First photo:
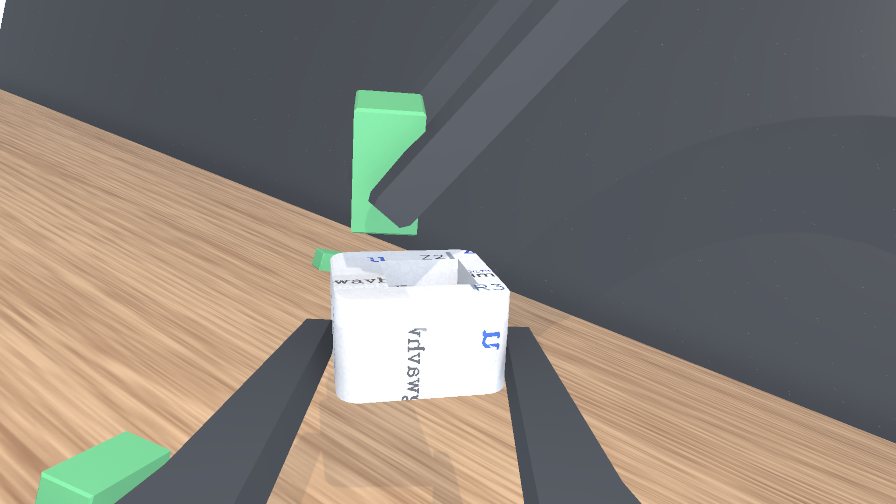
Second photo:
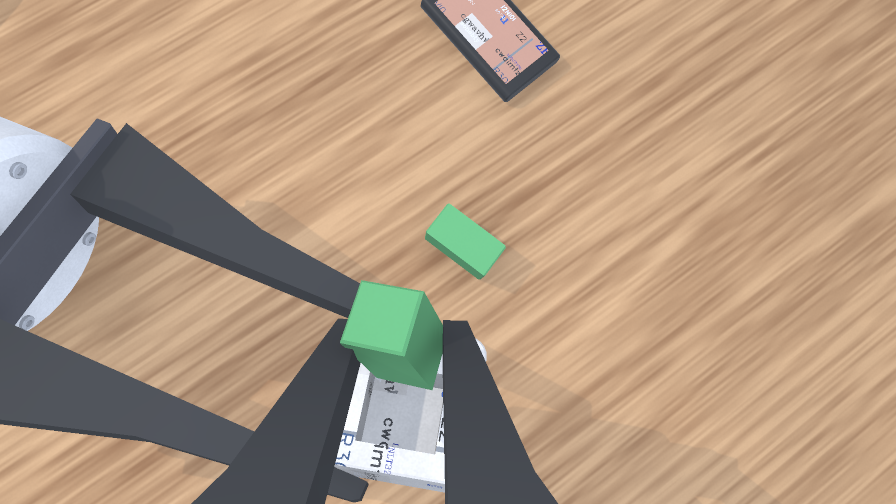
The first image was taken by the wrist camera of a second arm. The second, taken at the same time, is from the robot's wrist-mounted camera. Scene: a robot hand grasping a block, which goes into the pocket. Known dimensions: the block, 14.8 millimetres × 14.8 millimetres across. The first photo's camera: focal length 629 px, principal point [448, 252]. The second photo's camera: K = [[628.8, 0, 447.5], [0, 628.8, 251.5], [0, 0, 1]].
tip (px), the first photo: [383, 220]
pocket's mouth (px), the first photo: [426, 271]
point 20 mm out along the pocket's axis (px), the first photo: [428, 190]
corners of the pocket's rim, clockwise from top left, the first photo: [378, 260], [458, 258], [478, 283], [388, 287]
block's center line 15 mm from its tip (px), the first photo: [386, 161]
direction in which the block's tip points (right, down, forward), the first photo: [-0.10, 0.87, 0.48]
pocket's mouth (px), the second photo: [402, 407]
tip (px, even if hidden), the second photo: [413, 356]
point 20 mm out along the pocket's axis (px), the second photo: [402, 389]
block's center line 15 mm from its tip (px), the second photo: [397, 337]
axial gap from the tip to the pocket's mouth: 12.7 mm
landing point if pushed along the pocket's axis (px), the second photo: [412, 369]
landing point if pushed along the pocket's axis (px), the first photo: [383, 272]
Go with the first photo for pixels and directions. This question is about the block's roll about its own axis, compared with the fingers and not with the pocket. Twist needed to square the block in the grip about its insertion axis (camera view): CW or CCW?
CCW
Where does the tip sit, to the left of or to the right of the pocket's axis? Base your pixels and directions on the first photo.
left
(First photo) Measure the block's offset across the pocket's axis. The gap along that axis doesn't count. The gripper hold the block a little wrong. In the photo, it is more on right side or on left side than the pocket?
Left side
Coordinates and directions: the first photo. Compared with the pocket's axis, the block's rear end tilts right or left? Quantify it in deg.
3° right
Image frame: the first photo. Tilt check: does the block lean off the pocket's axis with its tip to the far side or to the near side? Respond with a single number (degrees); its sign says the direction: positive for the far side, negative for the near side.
+14
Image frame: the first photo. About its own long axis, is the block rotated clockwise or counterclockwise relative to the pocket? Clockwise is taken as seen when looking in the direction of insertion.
clockwise
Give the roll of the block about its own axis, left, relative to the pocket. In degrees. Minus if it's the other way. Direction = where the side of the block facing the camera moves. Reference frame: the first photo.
+6
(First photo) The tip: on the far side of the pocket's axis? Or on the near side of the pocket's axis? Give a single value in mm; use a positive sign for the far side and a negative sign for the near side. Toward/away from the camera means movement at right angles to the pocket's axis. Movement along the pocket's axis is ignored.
-0.8
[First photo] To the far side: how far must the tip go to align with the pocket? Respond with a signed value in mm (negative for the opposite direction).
+0.8
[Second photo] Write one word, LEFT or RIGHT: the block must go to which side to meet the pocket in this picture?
LEFT
